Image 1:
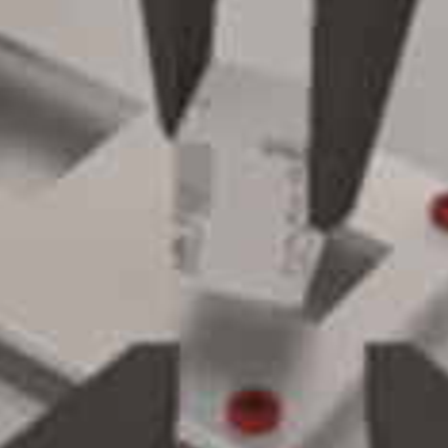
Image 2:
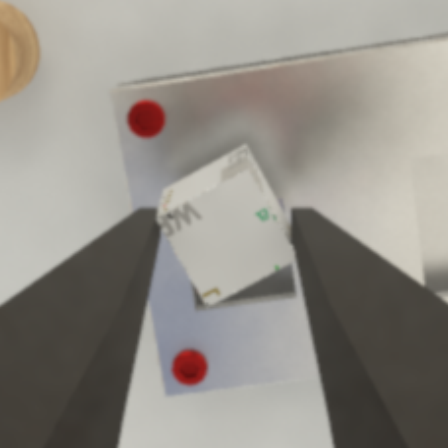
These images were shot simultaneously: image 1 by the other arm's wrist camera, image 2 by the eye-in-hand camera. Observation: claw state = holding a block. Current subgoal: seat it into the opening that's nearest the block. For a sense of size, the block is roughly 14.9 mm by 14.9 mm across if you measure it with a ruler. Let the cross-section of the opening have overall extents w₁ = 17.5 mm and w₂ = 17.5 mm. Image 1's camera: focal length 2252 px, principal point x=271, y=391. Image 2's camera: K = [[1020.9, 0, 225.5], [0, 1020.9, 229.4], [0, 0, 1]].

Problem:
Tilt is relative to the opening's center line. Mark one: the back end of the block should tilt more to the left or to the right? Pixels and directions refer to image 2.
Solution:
left

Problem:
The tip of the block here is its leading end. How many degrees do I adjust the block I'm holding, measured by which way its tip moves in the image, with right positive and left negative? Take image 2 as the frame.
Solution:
2.2°

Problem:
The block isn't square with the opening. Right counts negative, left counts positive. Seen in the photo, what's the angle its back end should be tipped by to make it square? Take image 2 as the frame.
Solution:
2.2°

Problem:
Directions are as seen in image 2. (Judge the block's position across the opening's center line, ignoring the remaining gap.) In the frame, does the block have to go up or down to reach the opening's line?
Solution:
It has to go down in the frame.

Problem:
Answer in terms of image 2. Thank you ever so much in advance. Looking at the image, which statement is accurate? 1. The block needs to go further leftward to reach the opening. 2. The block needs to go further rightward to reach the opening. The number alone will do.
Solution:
2

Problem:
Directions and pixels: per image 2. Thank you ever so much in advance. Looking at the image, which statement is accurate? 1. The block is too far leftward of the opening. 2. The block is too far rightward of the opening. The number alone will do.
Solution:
1

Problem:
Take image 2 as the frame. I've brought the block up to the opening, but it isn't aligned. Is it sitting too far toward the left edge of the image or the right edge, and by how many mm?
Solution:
The left edge, 1.6 mm

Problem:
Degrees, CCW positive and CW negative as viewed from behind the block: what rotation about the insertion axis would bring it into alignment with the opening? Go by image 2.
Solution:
-20.2°

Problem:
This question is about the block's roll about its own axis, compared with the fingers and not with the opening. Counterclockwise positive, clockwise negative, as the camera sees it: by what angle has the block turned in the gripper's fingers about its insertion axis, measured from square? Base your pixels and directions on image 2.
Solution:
29.0°

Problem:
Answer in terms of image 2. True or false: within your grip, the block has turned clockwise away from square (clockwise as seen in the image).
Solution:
False
